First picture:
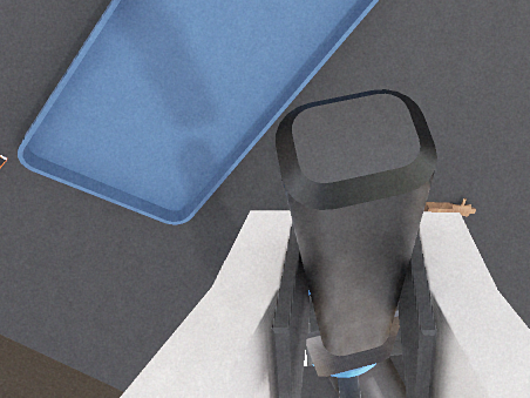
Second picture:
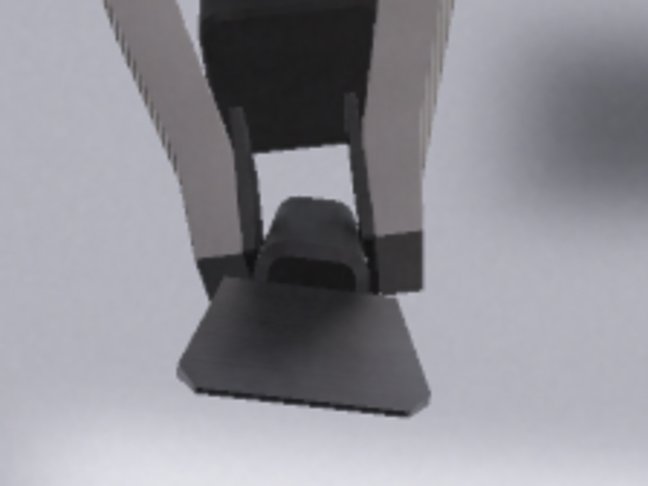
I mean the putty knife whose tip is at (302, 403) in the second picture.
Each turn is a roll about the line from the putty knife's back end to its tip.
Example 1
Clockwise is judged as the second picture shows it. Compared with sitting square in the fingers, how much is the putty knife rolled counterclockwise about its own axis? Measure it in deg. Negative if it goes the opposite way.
-14
